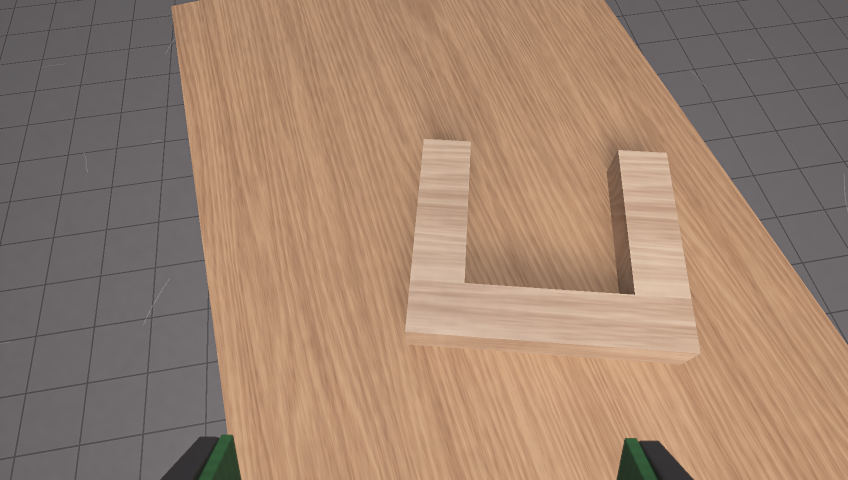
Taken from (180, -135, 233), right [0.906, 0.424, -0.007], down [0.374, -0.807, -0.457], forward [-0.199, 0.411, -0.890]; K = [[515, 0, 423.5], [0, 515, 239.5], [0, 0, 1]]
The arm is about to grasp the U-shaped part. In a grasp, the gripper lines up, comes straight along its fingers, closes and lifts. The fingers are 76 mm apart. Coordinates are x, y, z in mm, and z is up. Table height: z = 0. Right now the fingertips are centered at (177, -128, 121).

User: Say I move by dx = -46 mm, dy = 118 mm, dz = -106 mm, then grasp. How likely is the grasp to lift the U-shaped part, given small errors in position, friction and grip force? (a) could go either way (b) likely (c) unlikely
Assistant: b

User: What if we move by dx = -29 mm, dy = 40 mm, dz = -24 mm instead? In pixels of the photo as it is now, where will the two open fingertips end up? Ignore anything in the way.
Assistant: (261, 282) and (528, 283)

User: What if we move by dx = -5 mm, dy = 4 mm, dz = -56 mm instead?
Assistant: (291, 454) and (542, 457)
